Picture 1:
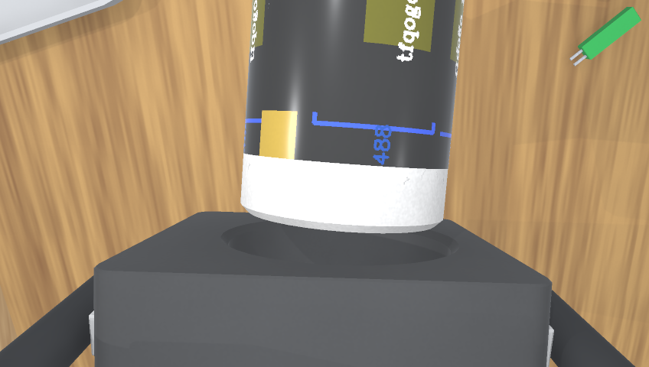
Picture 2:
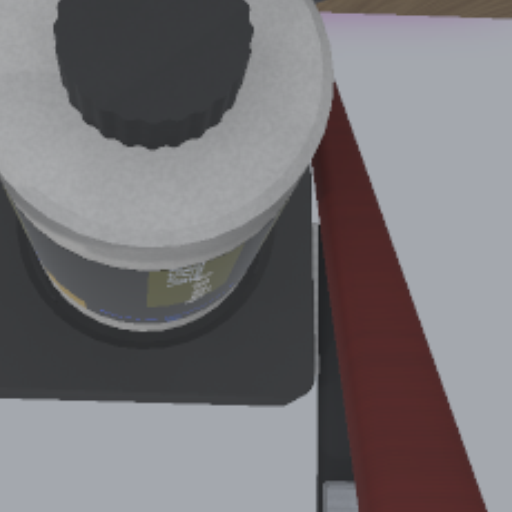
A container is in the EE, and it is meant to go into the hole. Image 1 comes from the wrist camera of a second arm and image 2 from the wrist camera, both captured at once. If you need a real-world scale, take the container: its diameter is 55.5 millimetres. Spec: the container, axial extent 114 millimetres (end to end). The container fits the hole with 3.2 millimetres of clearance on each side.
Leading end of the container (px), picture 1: [340, 214]
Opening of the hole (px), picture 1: [339, 236]
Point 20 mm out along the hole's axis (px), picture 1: [341, 166]
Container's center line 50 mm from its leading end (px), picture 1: [355, 32]
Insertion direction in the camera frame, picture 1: [-0.03, 1.00, 0.08]
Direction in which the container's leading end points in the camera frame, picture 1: [-0.07, 0.99, 0.08]
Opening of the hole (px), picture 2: [146, 216]
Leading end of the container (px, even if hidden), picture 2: [146, 217]
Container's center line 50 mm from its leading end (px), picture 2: [148, 160]
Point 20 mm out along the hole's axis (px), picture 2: [143, 196]
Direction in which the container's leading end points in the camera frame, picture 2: [-0.04, 0.35, 0.94]
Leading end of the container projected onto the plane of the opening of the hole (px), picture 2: [146, 223]
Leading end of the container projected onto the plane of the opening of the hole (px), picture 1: [340, 237]
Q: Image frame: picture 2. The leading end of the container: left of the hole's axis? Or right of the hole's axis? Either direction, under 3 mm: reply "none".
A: none
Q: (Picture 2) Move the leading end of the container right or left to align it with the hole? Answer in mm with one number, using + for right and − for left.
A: 0
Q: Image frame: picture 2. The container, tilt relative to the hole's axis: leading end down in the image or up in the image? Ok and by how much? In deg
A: 0°
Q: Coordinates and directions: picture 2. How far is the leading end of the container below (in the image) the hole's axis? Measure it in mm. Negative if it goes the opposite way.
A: 2
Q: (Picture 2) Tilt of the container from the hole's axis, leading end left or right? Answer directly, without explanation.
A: Left
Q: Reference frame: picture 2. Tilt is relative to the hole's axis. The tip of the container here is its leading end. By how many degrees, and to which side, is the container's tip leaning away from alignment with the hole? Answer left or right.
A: 2 degrees, left
